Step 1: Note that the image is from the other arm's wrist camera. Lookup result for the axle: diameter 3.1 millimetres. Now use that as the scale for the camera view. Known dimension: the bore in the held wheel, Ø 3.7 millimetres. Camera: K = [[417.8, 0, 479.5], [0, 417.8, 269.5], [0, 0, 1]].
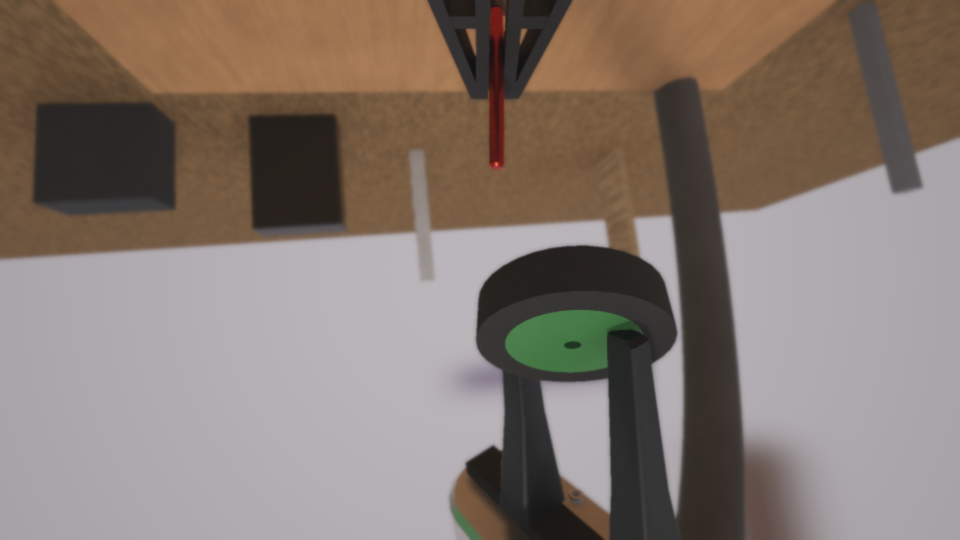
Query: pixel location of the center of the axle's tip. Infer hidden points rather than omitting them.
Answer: [496, 167]
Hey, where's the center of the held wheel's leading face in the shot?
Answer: [568, 301]
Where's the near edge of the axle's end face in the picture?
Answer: [496, 166]
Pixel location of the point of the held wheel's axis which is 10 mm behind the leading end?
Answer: [572, 340]
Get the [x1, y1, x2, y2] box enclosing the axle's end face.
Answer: [491, 166, 502, 169]
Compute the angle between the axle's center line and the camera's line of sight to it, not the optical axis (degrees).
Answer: 69.6°
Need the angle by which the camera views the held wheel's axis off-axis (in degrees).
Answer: 57.8°
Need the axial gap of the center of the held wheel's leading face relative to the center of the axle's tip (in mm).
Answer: 25 mm
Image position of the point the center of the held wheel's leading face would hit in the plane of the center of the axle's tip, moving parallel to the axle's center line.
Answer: [565, 194]
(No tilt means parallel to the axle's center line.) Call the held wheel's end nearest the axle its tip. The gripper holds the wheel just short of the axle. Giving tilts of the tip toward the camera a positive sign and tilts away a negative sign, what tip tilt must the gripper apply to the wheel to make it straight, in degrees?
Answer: +30.0°
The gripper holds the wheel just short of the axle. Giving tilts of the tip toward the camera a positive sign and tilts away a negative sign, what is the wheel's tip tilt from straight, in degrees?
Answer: -30.0°
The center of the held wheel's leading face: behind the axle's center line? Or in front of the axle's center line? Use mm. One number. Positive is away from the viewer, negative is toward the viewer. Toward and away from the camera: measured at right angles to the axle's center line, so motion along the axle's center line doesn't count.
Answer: 20
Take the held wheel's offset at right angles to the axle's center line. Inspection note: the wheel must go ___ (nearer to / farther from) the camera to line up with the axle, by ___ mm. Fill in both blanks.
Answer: Nearer to, 20 mm
